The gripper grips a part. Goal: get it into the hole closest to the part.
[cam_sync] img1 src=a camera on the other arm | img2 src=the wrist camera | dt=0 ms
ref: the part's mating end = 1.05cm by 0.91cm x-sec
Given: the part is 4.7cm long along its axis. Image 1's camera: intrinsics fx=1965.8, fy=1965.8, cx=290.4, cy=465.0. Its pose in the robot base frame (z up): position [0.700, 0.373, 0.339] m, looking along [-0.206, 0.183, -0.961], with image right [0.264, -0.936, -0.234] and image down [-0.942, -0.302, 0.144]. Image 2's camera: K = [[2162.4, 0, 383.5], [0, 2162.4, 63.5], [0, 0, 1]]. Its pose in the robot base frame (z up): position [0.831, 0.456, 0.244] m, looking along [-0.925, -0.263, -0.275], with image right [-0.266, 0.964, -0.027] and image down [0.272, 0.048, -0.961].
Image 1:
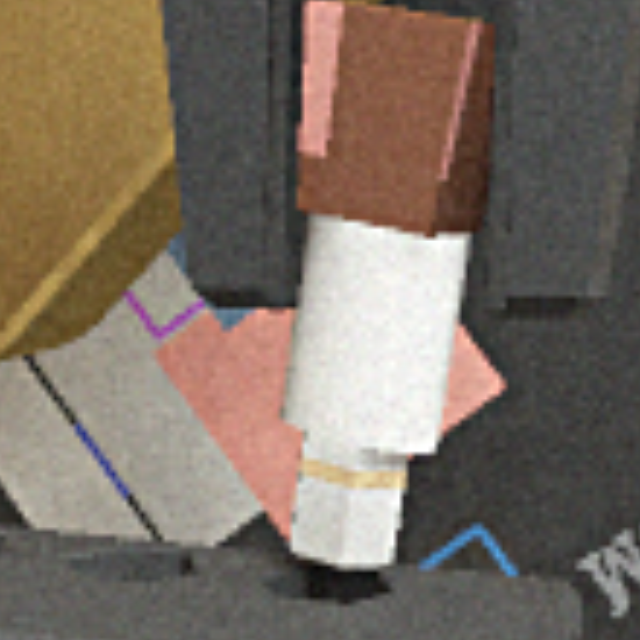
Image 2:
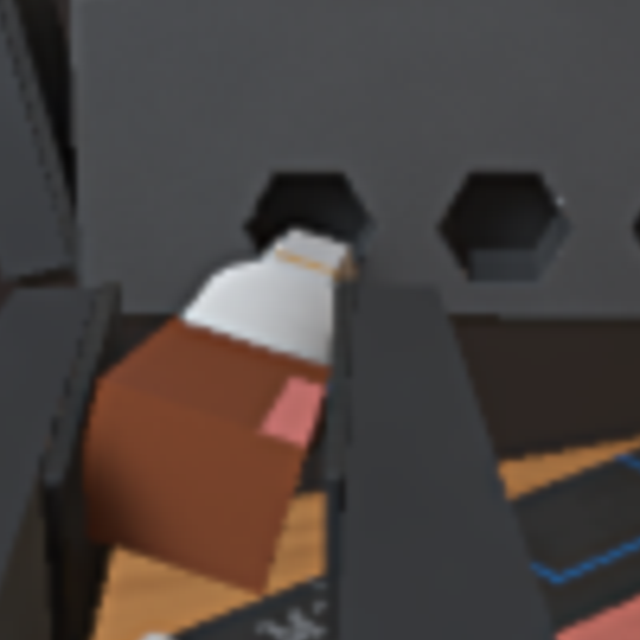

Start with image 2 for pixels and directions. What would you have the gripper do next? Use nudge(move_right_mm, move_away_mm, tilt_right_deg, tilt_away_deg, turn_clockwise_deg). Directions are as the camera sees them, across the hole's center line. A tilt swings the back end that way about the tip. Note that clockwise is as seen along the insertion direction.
nudge(-1.1, -4.4, 6, -2, -16)
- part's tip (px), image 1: x=339, y=550
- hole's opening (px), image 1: x=326, y=583
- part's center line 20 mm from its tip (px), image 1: x=372, y=330
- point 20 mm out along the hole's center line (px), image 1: x=334, y=355
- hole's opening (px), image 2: x=310, y=228
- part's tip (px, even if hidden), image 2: x=309, y=282
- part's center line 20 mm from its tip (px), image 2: x=262, y=357
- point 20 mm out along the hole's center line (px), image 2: x=291, y=298
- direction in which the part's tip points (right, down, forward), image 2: [0.15, -0.21, 0.97]
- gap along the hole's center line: 2 mm
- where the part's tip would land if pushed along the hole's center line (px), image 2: x=310, y=276
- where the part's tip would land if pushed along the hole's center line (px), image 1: x=338, y=569
